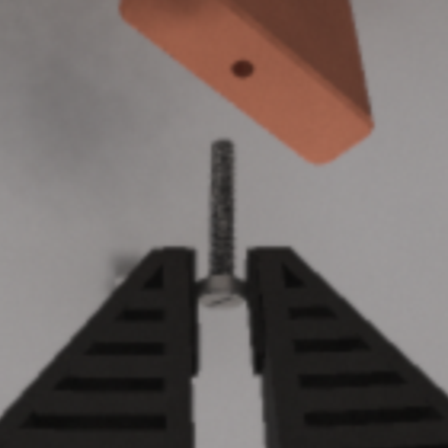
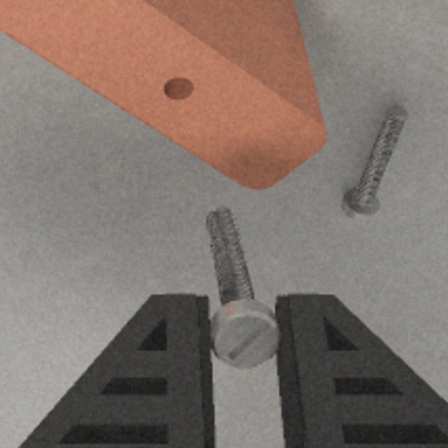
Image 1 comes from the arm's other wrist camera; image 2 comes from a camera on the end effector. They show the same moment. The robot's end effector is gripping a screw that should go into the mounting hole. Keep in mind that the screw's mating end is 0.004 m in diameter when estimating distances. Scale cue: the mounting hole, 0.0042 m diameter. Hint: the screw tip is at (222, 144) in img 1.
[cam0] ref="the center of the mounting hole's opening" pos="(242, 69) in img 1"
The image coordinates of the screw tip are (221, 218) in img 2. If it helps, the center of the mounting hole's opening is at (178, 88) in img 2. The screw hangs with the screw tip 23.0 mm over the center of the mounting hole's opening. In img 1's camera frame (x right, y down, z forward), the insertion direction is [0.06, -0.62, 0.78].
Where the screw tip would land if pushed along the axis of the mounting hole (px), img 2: (204, 102)
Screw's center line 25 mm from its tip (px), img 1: (221, 288)
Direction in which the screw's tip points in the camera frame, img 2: [-0.05, -0.38, 0.93]
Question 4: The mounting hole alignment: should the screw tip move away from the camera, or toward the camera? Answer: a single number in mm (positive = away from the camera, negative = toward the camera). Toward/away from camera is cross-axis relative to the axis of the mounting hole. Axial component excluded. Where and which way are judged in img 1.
2.9
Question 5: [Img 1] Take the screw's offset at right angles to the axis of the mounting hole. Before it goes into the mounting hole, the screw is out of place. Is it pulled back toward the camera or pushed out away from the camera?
Pulled back
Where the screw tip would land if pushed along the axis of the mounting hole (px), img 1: (222, 56)
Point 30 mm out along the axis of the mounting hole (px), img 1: (246, 187)
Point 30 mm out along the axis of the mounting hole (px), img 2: (196, 246)
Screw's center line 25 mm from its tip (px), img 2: (243, 331)
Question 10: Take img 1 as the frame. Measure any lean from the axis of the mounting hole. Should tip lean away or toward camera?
away
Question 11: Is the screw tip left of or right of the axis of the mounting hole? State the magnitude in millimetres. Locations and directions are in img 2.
Right, 3.5 mm
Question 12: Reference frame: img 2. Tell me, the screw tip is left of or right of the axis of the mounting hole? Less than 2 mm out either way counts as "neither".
Right
